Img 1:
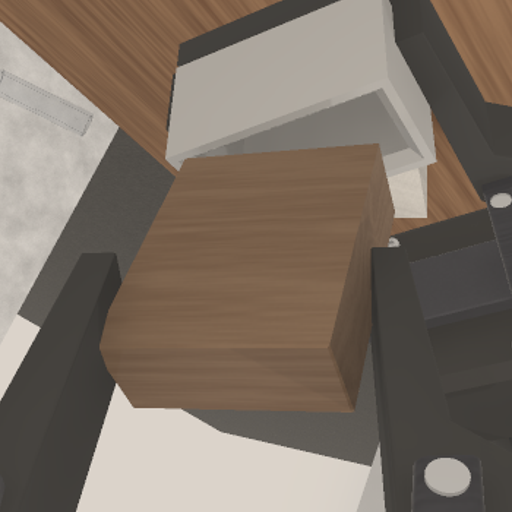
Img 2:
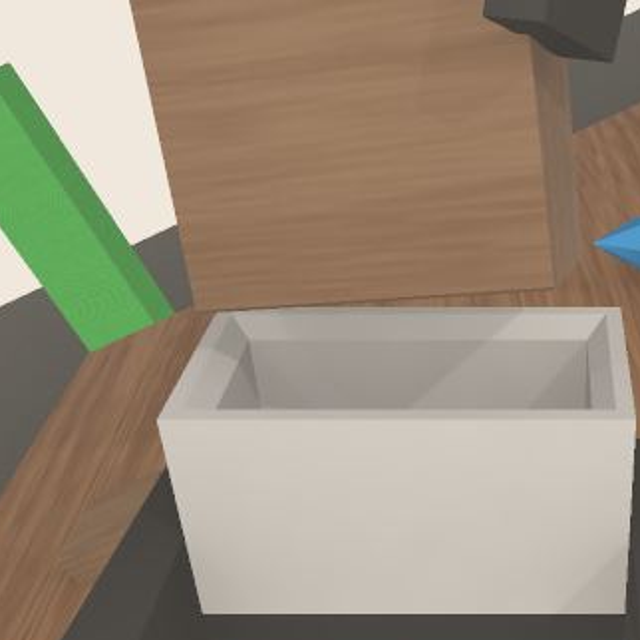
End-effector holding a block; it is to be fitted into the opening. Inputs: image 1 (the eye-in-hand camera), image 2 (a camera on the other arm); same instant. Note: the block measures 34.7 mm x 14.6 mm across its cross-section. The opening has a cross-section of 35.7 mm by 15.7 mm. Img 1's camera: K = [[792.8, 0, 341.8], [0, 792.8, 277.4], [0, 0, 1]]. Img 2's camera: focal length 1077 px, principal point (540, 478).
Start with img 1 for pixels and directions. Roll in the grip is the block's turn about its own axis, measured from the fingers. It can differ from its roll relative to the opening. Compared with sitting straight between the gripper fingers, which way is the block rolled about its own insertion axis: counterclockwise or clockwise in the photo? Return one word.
counterclockwise
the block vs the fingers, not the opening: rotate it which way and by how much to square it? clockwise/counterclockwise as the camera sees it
clockwise, 12.9°
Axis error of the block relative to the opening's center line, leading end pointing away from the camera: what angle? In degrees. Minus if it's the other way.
10.2
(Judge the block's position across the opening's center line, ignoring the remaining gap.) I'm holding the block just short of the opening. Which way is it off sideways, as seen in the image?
Left.
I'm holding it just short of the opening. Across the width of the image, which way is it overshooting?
To the left.
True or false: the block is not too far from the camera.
True
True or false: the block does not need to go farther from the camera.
False
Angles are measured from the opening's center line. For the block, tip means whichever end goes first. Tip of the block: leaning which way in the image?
Right
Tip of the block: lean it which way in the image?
Left
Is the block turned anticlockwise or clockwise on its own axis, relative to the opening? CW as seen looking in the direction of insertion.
Clockwise
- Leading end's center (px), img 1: (290, 183)
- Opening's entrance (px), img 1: (302, 160)
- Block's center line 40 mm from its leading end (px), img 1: (227, 365)
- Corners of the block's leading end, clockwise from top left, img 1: (185, 157), (379, 142), (395, 210), (213, 220)
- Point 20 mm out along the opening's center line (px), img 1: (301, 252)
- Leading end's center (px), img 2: (395, 287)
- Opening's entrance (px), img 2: (409, 358)
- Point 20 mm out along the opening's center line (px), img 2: (393, 156)
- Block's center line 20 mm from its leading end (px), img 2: (362, 66)
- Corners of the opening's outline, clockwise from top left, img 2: (246, 322), (587, 322), (593, 398), (208, 398)
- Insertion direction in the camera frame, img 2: [0.00, 0.82, 0.57]
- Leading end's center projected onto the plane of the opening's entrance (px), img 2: (400, 348)
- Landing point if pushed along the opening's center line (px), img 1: (291, 155)
